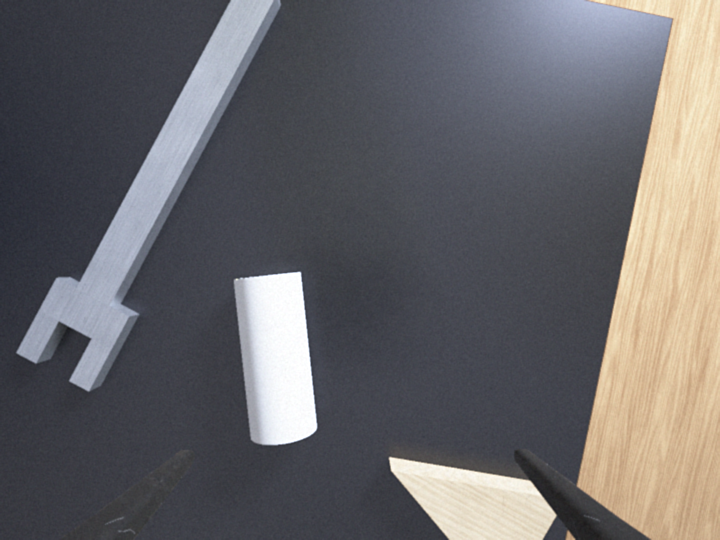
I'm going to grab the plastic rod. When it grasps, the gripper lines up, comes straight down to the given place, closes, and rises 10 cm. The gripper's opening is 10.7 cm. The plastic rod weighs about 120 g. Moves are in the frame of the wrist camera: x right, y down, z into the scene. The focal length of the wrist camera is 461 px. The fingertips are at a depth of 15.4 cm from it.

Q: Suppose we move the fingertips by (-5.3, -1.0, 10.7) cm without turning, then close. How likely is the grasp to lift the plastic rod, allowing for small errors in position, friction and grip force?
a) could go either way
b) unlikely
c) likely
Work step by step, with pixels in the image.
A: Open fingertips: (168, 361) and (357, 361)
Their height above the table: 4.9 cm
Way in: clear.
Between the pads: nothing. They close 0.8 cm short of it.
Answer: b
